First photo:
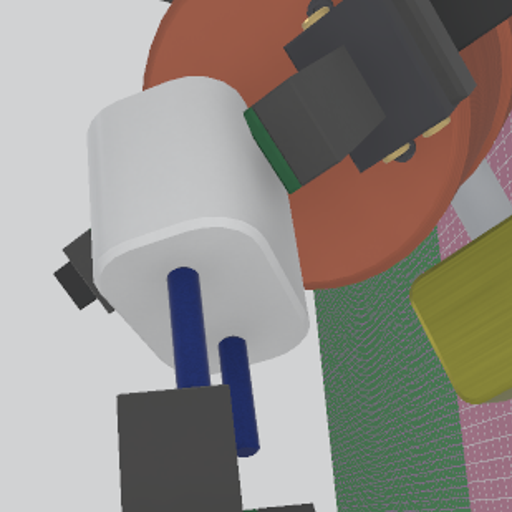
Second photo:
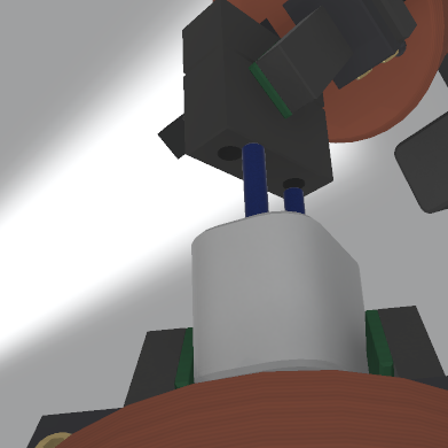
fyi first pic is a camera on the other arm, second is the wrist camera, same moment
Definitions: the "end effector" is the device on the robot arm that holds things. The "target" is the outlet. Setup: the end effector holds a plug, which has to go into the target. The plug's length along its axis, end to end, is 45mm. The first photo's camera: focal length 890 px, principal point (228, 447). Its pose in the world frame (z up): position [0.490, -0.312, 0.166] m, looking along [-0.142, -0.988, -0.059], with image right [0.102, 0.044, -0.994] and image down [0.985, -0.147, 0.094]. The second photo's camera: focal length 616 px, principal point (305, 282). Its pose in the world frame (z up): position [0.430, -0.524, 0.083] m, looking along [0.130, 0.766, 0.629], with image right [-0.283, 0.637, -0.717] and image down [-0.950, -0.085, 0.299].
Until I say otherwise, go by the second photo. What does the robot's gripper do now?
Twist the plug 19° counterclockwise, as seen from its rear end. Move the plug 2.2 mm left and 5.6 mm away from the camera. Then slide it straight in.

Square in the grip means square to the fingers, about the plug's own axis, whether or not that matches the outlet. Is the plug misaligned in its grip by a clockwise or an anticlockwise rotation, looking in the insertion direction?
Anticlockwise

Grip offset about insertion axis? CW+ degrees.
-21°

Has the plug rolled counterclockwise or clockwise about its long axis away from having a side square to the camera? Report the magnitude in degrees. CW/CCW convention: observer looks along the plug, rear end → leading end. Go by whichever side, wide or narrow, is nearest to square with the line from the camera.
23° counterclockwise
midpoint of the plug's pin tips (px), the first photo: (221, 426)
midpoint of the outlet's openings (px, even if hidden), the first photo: (182, 447)
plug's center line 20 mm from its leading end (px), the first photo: (208, 303)
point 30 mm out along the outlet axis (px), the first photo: (167, 261)
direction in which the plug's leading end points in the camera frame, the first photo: [0.10, 0.90, -0.43]
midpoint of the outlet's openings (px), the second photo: (263, 169)
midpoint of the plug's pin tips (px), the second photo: (274, 170)
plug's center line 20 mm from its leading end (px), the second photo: (281, 260)
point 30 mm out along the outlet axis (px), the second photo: (273, 301)
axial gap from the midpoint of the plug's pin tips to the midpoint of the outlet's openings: 3.9 mm
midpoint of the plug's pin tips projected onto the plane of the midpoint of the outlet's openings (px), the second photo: (273, 154)
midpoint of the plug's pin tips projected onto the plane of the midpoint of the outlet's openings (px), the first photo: (224, 452)

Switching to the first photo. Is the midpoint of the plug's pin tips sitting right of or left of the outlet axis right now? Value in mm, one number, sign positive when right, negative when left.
5.5

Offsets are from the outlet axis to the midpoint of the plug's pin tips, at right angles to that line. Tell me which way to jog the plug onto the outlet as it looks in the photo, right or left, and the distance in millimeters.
Left, 5.5 millimeters
